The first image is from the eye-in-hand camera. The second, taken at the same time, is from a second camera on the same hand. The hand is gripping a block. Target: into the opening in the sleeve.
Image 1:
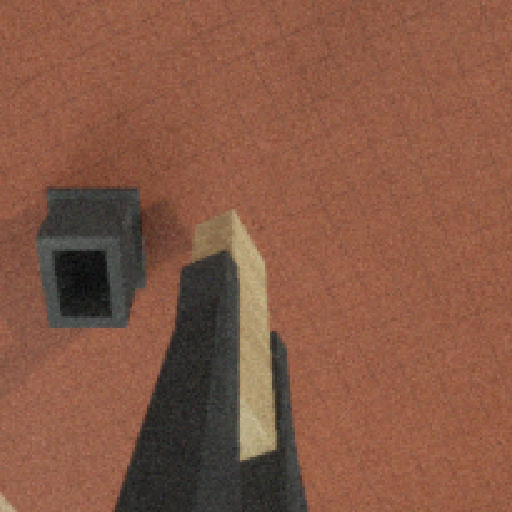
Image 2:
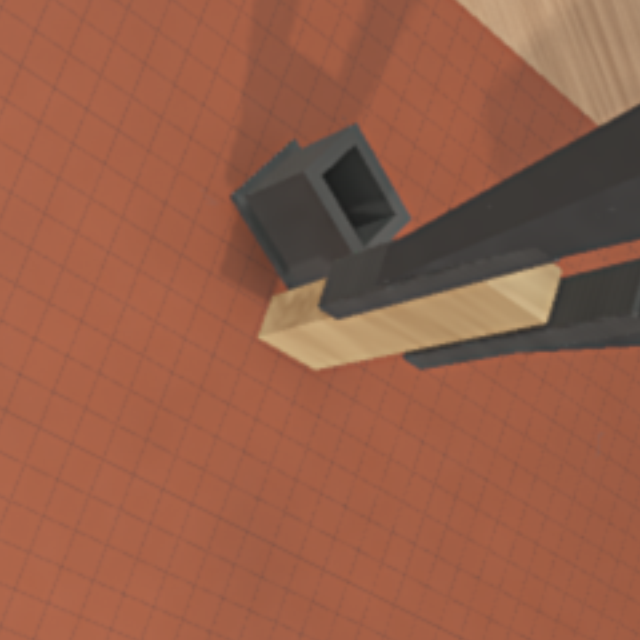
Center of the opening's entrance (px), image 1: [82, 284]
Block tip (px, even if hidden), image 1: [230, 242]
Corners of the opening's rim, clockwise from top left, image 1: [51, 250], [105, 250], [112, 316], [61, 316]
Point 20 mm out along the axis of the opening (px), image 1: [64, 339]
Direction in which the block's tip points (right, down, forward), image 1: [0.00, -0.51, 0.86]
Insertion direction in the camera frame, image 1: [0.00, -0.47, 0.88]
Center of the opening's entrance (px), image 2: [359, 195]
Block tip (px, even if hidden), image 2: [291, 334]
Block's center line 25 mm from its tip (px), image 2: [382, 309]
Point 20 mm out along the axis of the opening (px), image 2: [437, 166]
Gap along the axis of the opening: 0 mm
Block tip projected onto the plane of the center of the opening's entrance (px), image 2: [289, 334]
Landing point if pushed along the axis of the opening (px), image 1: [230, 241]
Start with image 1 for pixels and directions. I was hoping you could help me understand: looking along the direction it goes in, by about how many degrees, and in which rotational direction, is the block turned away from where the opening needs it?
27° counterclockwise
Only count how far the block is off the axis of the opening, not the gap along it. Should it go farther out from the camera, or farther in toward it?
Farther out from the camera, 18 mm.
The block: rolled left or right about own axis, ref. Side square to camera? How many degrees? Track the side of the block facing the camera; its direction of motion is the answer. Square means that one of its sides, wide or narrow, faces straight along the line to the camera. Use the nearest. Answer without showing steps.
27° left
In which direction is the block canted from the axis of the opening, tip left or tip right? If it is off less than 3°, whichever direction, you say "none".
none
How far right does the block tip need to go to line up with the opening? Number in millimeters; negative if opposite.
-30
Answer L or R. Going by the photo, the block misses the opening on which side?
R
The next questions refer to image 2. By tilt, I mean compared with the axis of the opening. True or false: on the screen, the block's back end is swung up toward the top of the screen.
True
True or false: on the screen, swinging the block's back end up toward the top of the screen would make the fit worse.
True
